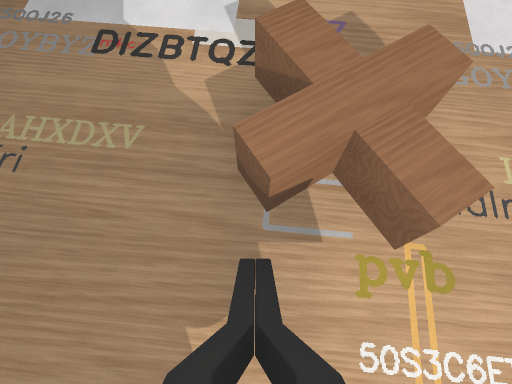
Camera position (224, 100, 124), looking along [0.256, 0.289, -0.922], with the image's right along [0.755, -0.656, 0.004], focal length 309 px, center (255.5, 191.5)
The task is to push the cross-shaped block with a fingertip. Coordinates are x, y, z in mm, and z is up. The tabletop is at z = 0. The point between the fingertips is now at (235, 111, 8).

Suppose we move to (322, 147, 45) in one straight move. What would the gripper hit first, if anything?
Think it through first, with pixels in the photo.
Path of the gripper's tip: (255, 274) to (373, 19)
Height above the table: 8 mm to 45 mm
After 28 mm, a finger hits the cross-shaped block at (274, 187).
Answer: The cross-shaped block
